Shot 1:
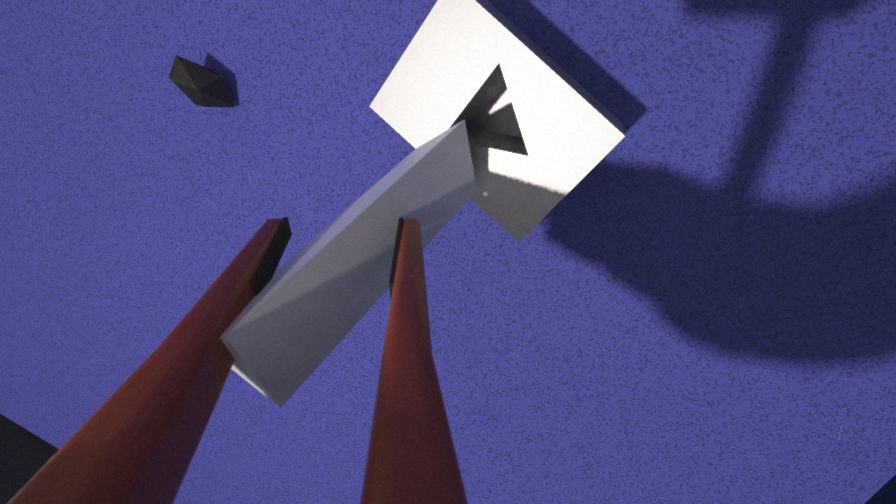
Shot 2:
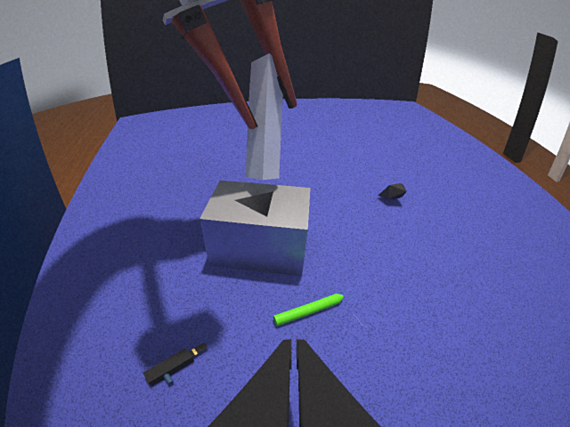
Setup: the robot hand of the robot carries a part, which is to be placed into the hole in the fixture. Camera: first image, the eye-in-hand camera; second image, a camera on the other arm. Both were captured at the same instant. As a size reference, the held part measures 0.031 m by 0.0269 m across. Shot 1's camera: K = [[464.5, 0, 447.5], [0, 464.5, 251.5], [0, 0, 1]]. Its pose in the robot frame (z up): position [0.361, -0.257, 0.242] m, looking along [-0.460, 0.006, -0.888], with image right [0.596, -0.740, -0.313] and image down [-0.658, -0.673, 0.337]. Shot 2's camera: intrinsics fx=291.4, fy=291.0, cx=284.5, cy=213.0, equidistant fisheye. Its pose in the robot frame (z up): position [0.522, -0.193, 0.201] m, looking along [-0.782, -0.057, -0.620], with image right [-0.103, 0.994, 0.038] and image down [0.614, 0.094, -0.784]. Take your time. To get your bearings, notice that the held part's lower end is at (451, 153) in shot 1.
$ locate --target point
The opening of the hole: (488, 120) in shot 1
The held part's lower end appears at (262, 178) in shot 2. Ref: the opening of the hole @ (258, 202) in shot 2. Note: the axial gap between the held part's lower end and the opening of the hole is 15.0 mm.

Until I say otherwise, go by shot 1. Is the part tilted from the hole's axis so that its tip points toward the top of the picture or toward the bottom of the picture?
up
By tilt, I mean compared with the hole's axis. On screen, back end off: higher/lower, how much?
Lower, 14°
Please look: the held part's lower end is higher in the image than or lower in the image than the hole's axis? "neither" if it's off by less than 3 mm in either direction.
lower
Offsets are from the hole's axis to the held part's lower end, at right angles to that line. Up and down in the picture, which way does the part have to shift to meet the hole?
Up
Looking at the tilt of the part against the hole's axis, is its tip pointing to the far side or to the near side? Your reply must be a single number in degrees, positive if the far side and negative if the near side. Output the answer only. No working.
-24
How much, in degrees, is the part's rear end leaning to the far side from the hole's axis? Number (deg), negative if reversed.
24
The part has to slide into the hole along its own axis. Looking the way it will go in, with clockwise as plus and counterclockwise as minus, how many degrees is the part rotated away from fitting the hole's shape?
+20°
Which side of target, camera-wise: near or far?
Far.
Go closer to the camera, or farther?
Closer.
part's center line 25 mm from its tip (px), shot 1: (416, 187)
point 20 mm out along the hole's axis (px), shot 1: (476, 124)
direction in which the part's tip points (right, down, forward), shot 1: [0.53, -0.62, 0.58]
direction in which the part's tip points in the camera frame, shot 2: [-0.05, 0.98, 0.19]
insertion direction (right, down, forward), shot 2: [-0.04, 0.78, 0.62]
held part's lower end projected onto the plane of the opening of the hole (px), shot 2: (262, 192)
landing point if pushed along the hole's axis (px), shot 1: (462, 148)
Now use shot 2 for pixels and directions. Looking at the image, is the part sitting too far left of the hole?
No
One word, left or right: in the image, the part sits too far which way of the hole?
right
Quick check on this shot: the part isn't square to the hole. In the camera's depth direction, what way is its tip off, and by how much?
Toward the camera, 27°
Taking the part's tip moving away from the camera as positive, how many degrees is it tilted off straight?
-27°
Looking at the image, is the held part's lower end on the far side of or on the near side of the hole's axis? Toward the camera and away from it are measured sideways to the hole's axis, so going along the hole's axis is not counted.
far side
